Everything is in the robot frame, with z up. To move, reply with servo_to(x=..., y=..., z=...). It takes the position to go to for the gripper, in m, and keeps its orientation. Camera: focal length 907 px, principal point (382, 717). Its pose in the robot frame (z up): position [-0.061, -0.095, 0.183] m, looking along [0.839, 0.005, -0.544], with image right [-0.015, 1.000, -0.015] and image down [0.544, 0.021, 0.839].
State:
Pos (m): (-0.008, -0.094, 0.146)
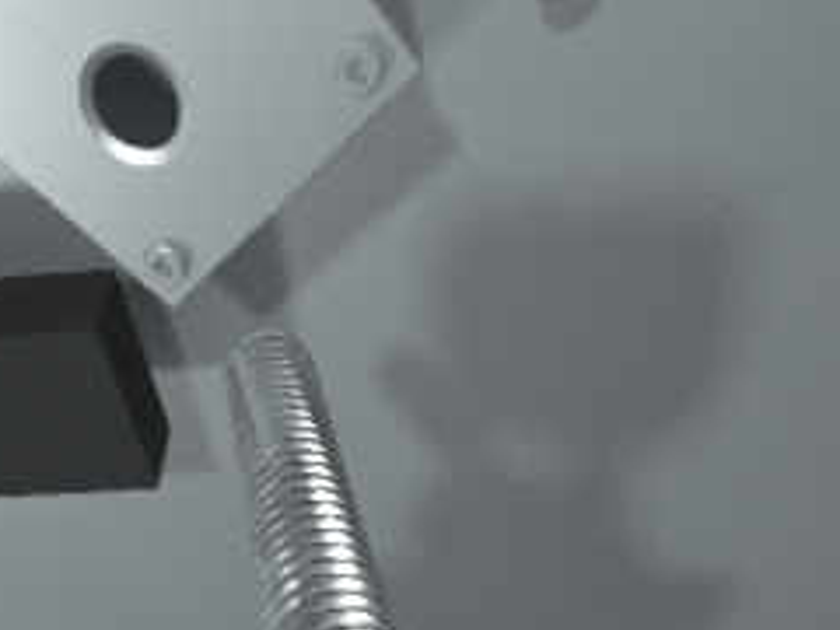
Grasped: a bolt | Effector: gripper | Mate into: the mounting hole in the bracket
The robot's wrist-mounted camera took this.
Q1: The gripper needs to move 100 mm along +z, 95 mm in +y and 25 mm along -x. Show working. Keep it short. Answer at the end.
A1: Now at (-0.008, -0.094, 0.146)
Move by (-0.025, 0.095, 0.100)
x: -0.008 - 0.025 = -0.033
y: -0.094 + 0.095 = 0.001
z: 0.146 + 0.100 = 0.246
Answer: servo_to(x=-0.033, y=0.001, z=0.246)
